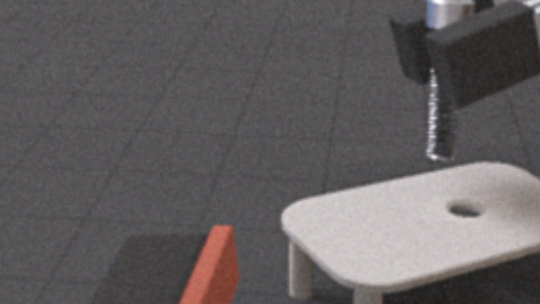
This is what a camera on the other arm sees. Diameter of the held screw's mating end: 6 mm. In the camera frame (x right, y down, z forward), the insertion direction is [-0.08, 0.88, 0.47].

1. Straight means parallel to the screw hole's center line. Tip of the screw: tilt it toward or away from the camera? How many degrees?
Away, 8°

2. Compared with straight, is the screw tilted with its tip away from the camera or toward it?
It's tilted with its tip toward the camera.

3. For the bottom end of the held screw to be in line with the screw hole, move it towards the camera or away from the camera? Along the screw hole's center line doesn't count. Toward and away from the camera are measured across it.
Towards

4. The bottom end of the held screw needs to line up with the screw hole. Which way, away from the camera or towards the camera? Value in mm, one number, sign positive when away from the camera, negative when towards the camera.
-4

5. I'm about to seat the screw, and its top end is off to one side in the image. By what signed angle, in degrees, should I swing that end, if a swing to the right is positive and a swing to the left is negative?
2°

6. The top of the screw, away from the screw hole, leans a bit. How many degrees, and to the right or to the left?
2° to the left

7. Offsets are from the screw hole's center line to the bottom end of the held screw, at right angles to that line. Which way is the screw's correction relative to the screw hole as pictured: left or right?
Right

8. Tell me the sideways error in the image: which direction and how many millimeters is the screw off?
Left, 6 mm
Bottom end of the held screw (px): (441, 156)
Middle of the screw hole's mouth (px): (465, 208)
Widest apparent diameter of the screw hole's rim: 34 px
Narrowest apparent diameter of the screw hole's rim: 15 px
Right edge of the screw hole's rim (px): (482, 210)
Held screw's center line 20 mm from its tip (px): (447, 59)
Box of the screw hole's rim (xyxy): [448, 200, 482, 216]
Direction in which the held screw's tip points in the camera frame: [-0.05, 0.94, 0.33]
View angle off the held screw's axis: 75°
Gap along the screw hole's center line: 9 mm
